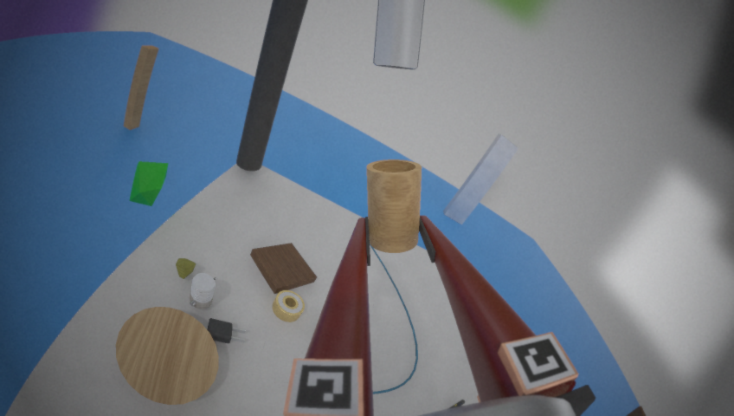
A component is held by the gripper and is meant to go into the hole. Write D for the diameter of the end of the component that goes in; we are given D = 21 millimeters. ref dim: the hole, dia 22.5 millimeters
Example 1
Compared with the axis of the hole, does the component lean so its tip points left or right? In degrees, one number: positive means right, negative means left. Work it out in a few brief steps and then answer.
Tip at (395,67)
30 mm back along its center line: (401,5)
If it were straight, that would be at (393,6)
The difference has a component of 7.6 px right
At about 2.2 px/mm, that's 7.6 / 2.2 = 3.5 mm
Its rear end leans asin(3.5 / 30) = 7° that way, so its tip points left
Answer: -7
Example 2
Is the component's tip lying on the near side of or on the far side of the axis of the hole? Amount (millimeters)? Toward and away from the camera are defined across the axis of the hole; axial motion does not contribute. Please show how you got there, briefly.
Tip at (395,67), hole at (394,166)
Gap along the axis ≈ 50.1 mm
Pushed straight in, it lands at (396,169)
Its miss has a component of 3.4 px to the near side
Scale that way ≈ 0.53 px/mm
Offset = 3.4 / 0.53 = 6.4 mm
Answer: near side, 6.4 mm
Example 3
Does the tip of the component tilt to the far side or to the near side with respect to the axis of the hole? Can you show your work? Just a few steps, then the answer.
Tip at (395,67)
30 mm back along its center line: (401,5)
If it were straight, that would be at (393,6)
The difference has a component of 2.4 px to the near side
At about 0.59 px/mm, that's 2.4 / 0.59 = 4.1 mm
Its rear end leans asin(4.1 / 30) = 8° that way, so its tip points to the far side
Answer: far side
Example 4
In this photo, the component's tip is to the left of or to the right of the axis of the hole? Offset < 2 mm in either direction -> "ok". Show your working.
Tip at (395,67), hole at (394,166)
Gap along the axis ≈ 50.1 mm
Pushed straight in, it lands at (396,169)
Its miss has a component of 2.1 px right
Scale that way ≈ 1.97 px/mm
Offset = 2.1 / 1.97 = 1.1 mm
Answer: ok
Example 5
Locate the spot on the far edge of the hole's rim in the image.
(394,160)
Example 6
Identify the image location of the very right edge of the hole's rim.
(415,166)
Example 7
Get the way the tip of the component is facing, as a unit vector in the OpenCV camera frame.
[-0.07, 0.85, 0.53]
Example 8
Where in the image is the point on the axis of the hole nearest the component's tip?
(393,68)
